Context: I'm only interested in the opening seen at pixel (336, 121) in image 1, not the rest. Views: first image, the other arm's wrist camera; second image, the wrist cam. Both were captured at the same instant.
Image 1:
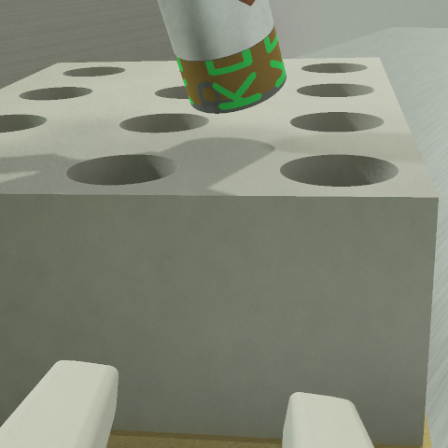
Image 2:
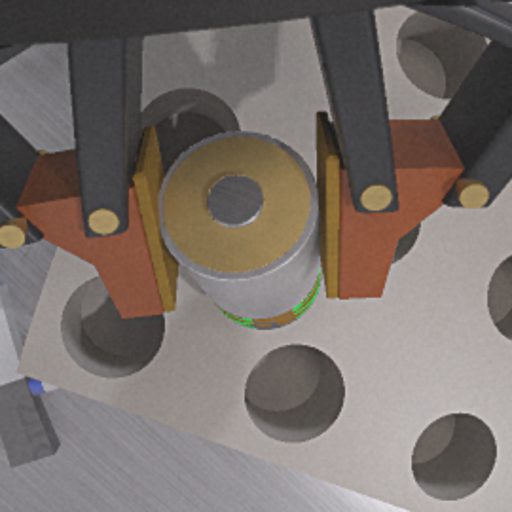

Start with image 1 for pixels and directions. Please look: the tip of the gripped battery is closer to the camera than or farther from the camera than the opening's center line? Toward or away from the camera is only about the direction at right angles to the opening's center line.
Closer

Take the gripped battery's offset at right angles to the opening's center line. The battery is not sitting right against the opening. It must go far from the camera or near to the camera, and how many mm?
Far from the camera, by 20 mm.

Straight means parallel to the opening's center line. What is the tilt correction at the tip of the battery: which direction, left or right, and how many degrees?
Left, 12°

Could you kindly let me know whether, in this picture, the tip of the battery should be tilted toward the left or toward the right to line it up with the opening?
The tip should be tilted toward the left.

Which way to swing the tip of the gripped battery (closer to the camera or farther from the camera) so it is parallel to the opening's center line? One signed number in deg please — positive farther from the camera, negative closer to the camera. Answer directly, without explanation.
-17

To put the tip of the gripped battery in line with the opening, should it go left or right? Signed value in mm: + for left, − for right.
-27
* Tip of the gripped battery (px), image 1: [237, 88]
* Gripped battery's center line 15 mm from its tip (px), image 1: [223, 35]
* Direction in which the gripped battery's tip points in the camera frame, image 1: [0.27, 0.78, 0.56]
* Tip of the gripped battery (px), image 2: [264, 275]
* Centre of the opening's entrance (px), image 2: [295, 394]
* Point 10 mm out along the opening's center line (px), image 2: [301, 403]
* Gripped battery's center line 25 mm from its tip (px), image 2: [253, 245]
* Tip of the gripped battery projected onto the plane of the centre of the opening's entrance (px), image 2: [258, 272]
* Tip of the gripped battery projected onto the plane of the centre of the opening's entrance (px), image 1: [239, 139]

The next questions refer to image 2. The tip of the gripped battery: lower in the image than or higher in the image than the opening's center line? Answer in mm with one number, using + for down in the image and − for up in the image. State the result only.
-32

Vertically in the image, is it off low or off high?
High

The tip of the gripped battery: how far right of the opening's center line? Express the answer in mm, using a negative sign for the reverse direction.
-9

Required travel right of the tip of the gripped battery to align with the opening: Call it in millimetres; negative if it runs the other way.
9
